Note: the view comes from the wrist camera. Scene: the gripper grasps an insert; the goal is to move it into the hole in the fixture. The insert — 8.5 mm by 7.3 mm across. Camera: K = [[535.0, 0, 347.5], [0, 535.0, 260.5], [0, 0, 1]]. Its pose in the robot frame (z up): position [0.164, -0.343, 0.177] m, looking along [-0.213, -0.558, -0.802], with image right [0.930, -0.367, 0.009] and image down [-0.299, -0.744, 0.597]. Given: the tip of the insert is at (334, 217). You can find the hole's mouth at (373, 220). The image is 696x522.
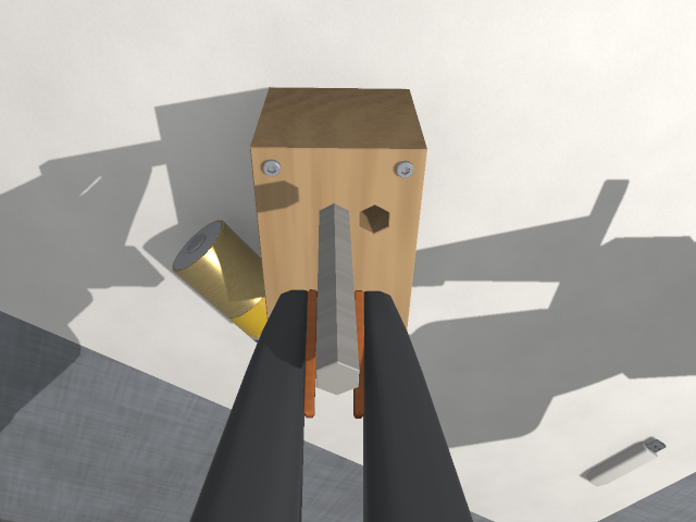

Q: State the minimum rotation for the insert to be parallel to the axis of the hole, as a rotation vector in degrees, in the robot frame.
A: [0, -1, 0]
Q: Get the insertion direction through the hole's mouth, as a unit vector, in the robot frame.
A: [0.00, 0.00, -1.00]
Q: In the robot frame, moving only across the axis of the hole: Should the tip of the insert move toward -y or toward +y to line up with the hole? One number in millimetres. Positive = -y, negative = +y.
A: 14
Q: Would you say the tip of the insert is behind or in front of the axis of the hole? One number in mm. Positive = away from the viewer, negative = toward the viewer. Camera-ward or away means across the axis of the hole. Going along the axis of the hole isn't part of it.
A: -12
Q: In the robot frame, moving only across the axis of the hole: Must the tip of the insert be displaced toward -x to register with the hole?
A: no
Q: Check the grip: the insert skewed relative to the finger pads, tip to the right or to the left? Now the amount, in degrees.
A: 1° left
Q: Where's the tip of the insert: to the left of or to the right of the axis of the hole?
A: left
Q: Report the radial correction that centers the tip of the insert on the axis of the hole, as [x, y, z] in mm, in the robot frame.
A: [6.2, -14.4, 0.0]
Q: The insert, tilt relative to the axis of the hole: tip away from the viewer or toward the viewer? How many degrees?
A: 0°
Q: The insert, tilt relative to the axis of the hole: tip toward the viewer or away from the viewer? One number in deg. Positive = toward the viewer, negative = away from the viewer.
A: 0
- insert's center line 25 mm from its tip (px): (335, 279)
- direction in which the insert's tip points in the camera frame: [-0.03, -0.59, 0.81]
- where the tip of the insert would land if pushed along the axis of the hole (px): (334, 185)
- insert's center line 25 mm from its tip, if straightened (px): (332, 280)
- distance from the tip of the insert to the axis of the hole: 16 mm
